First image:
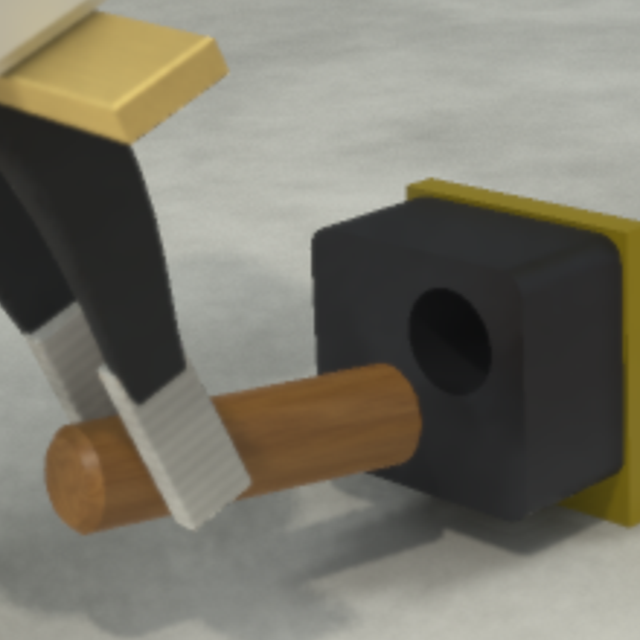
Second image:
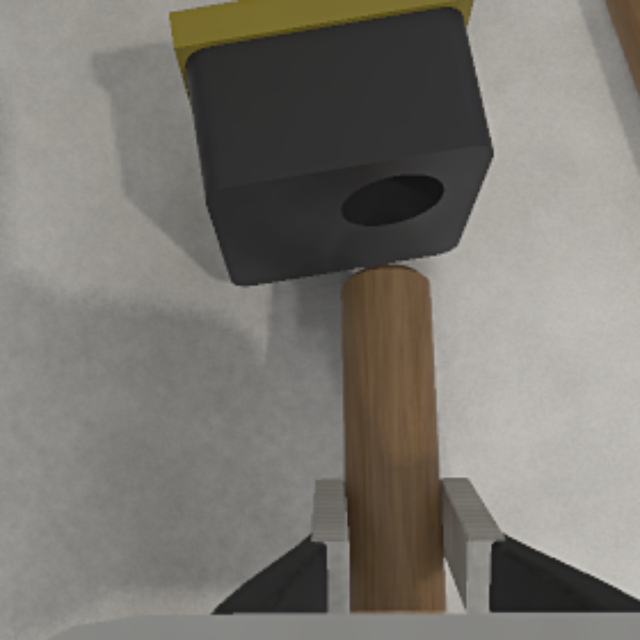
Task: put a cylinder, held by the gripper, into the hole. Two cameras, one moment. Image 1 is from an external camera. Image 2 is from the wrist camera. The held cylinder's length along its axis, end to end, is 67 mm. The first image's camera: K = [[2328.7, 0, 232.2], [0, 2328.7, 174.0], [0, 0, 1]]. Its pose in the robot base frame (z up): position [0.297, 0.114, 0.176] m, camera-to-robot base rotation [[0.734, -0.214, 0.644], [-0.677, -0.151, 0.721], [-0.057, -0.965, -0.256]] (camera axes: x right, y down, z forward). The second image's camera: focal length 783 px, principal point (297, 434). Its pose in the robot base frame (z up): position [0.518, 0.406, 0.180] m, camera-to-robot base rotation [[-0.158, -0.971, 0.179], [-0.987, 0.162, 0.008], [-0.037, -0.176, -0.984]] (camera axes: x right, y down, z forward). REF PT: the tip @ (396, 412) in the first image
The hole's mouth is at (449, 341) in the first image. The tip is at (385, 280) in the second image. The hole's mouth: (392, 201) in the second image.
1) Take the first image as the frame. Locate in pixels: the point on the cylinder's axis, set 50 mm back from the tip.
(155, 462)
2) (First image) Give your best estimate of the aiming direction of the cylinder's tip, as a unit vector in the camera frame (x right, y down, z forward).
[0.83, -0.11, 0.55]
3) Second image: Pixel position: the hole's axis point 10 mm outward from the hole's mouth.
(401, 250)
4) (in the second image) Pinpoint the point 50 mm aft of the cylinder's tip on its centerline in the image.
(393, 528)
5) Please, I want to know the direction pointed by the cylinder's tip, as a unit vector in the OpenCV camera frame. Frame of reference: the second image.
[0.00, -0.97, 0.25]
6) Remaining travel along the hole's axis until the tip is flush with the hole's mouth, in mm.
11.4 mm
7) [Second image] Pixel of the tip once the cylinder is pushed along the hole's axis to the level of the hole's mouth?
(375, 228)
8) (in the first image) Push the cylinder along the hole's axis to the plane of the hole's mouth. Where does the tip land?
(440, 394)
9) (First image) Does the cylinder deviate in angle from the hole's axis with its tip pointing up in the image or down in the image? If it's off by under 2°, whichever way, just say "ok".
Down
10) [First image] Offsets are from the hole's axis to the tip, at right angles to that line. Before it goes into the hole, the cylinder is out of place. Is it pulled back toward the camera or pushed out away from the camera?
Pushed out
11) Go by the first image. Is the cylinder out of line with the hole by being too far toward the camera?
No
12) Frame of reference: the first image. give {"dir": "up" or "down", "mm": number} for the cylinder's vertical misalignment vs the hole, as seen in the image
{"dir": "down", "mm": 8.0}
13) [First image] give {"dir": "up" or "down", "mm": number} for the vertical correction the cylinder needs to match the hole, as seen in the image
{"dir": "up", "mm": 8.0}
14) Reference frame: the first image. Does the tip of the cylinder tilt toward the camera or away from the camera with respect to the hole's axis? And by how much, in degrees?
Toward, 6°
